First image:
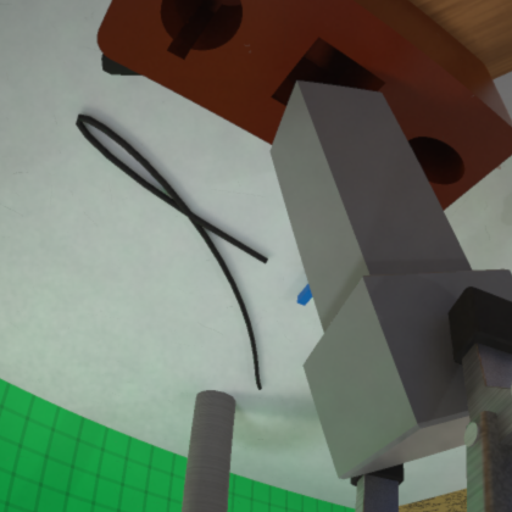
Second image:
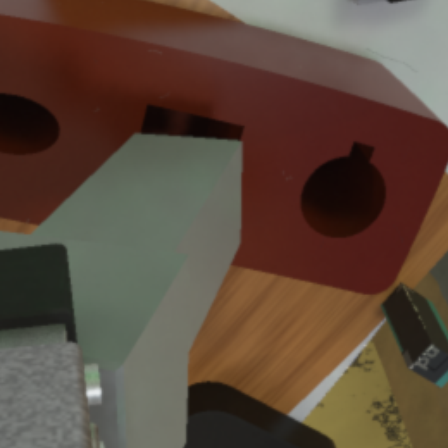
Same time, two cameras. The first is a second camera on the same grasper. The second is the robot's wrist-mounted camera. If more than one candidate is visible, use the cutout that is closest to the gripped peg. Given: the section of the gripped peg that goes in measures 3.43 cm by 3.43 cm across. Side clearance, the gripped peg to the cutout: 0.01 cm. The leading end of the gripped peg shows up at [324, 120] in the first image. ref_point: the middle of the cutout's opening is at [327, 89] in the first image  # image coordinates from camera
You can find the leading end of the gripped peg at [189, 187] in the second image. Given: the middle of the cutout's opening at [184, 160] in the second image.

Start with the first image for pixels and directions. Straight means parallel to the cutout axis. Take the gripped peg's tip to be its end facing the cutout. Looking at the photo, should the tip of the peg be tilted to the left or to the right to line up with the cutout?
To the right.
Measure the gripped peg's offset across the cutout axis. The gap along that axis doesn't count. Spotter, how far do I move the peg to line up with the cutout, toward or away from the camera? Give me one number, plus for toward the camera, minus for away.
+1.1 mm
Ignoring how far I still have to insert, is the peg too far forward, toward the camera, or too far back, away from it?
It's too far back.
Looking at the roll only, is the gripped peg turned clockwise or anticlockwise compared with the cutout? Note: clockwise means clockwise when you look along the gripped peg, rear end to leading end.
anticlockwise
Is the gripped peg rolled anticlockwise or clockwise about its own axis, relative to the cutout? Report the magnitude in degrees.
17° anticlockwise
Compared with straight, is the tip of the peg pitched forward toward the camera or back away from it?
The tip is pitched forward toward the camera.
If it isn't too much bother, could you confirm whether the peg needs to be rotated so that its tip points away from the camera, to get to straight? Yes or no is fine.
Yes
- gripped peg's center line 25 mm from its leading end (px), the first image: [342, 165]
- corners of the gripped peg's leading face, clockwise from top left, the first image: [297, 81], [378, 92], [346, 153], [271, 148]
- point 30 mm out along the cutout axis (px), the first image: [324, 126]
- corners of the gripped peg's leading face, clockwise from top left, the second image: [138, 135], [239, 142], [238, 239], [143, 228]
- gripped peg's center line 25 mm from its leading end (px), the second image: [167, 219]
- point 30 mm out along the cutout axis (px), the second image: [191, 199]
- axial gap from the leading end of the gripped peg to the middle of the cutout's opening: 23.9 mm
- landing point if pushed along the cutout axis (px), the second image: [183, 156]
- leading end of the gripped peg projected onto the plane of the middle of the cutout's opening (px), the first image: [326, 91]
